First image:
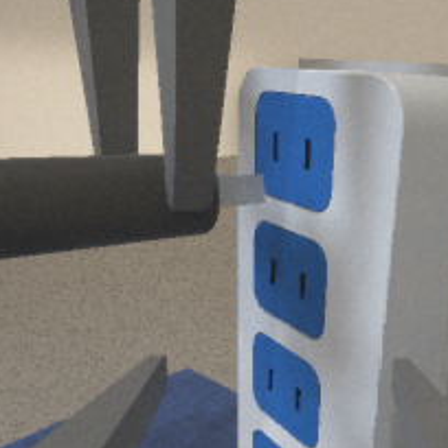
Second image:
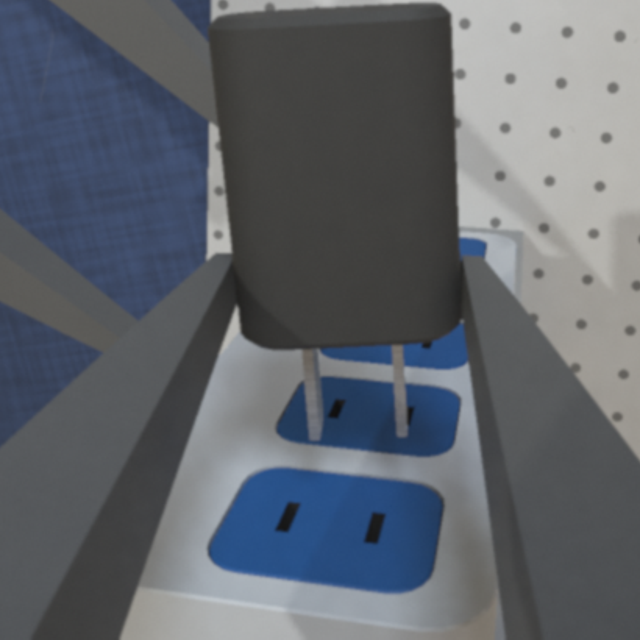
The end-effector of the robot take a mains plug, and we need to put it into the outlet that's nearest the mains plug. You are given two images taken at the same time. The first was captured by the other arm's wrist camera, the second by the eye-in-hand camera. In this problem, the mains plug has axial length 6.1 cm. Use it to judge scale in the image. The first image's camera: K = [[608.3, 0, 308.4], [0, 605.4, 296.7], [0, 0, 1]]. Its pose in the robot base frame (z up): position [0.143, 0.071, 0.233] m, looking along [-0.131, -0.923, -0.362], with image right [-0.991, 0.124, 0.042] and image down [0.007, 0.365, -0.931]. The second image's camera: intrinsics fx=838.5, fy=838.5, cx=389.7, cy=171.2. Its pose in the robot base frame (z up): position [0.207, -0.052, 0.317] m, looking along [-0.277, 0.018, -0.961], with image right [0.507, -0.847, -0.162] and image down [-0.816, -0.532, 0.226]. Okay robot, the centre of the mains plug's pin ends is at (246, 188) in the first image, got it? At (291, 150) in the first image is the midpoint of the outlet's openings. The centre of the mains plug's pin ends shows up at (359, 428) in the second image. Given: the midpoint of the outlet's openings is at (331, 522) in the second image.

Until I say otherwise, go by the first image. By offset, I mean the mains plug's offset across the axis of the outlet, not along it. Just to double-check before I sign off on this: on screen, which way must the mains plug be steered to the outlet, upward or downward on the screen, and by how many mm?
Upward, 7.6 mm
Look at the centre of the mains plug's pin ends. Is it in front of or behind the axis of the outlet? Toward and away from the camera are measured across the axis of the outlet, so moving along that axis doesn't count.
Behind
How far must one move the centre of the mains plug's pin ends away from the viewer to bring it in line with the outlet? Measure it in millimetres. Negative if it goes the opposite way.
-3.9
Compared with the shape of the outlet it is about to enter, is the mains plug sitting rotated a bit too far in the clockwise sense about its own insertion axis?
No
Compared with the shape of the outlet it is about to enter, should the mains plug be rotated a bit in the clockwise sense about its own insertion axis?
Yes
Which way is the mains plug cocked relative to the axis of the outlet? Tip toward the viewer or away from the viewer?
Away
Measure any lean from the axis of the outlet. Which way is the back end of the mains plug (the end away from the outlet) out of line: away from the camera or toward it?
Toward it
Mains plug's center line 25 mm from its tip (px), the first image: (144, 195)
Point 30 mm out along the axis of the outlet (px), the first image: (168, 157)
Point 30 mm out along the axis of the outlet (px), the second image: (332, 326)
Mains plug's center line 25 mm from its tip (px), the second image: (348, 271)
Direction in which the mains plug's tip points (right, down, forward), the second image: [0.05, 0.97, 0.25]
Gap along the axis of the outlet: 10.4 mm
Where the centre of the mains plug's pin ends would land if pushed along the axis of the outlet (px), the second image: (358, 490)
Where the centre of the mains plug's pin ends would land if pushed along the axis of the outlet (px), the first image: (284, 184)
